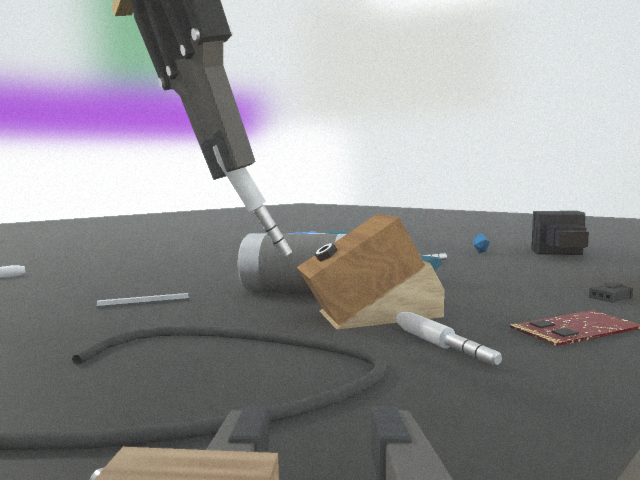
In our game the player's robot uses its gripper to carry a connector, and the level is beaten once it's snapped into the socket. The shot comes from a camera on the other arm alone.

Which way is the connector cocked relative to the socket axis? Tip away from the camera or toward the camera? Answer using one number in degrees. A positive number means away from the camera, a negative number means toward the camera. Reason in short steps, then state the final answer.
If it were straight, the connector would be seen about 76° from end-on
It's seen about 76° from end-on
Its back end leans 76 - 76 = 0°
Answer: 0

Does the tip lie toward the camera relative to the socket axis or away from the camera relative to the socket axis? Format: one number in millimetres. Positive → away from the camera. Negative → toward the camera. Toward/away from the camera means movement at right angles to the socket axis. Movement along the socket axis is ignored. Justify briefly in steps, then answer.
Tip at (287, 255), socket at (323, 248)
Gap along the axis ≈ 13.5 mm
Pushed straight in, it lands at (300, 276)
Its miss has a component of 11.2 px toward the camera
Scale that way ≈ 0.51 px/mm
Offset = 11.2 / 0.51 = 22.0 mm
Answer: -22.0
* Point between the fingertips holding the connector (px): (233, 171)
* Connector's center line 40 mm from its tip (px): (246, 189)
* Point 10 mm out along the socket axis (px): (315, 234)
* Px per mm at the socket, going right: 1.7
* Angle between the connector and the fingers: 13°
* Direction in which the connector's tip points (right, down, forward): [0.49, 0.83, 0.25]
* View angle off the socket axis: 74°
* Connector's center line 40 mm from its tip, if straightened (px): (246, 189)
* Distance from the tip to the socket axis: 28.9 mm
